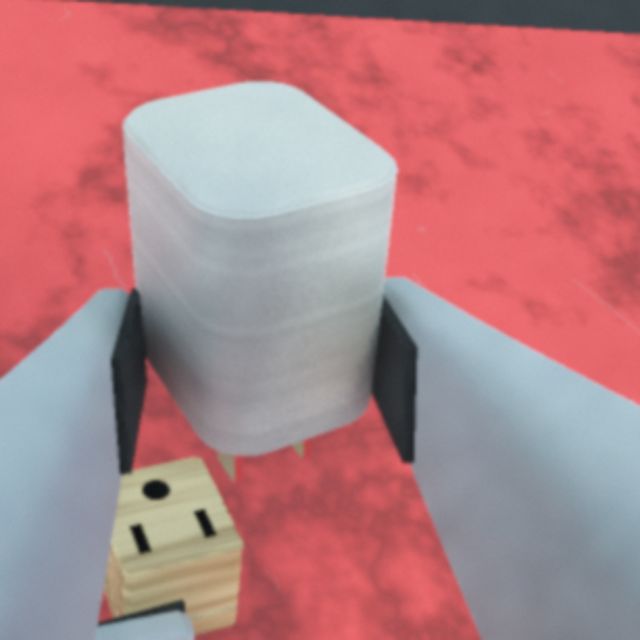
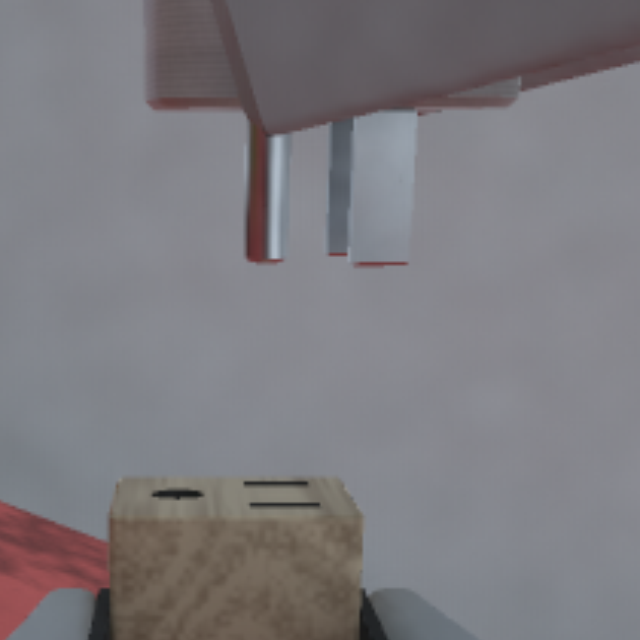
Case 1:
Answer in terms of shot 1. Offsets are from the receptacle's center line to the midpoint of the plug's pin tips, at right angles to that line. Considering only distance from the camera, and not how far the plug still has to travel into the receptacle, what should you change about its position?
Move it farther from the camera
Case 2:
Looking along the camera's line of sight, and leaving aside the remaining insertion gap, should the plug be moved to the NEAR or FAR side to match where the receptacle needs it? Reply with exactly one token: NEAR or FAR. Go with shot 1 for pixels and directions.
FAR
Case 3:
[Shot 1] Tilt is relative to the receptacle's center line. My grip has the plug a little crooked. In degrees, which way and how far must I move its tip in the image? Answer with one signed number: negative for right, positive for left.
3.6°
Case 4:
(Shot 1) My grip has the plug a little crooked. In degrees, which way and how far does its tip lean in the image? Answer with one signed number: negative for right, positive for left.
-3.6°
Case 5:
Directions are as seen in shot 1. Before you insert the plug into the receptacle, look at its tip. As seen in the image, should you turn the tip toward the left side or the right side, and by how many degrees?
The left side, 3.6 degrees
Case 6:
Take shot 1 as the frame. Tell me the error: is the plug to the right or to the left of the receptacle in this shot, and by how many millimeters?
To the right, 15 millimeters
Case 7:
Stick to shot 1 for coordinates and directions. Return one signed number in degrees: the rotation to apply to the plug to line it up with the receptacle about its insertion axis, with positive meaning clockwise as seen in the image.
5.6
